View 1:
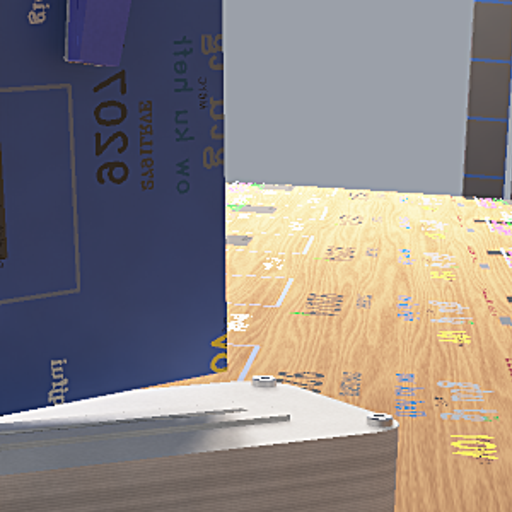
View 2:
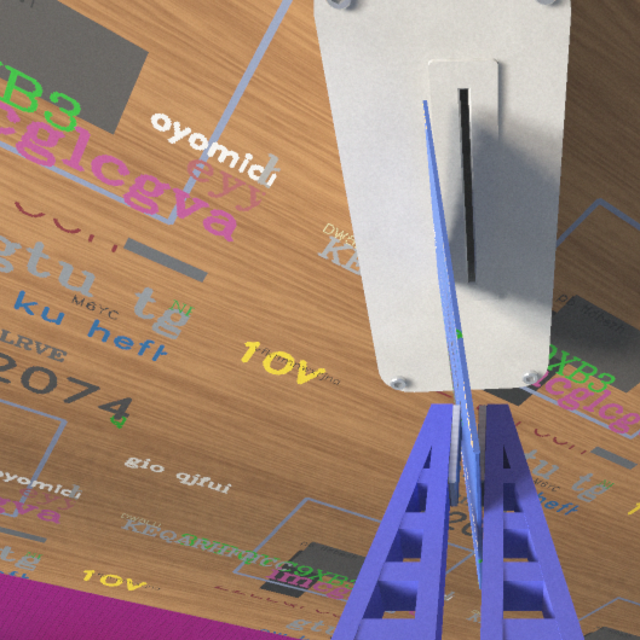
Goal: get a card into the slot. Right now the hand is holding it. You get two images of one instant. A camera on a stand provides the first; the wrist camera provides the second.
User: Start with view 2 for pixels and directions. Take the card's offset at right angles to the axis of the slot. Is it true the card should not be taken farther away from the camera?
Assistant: No
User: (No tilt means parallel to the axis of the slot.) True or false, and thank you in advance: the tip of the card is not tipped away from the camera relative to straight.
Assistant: True
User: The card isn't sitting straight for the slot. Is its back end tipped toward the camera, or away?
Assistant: Away
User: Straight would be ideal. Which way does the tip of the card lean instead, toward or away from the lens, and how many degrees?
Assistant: Toward the lens, 6.0°
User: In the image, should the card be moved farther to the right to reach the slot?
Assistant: Yes
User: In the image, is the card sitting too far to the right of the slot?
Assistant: No
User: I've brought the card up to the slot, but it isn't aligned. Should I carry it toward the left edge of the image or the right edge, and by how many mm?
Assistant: The right edge, 8.5 mm
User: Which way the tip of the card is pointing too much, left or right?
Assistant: It points too much to the left.
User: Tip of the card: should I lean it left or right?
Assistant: Right.
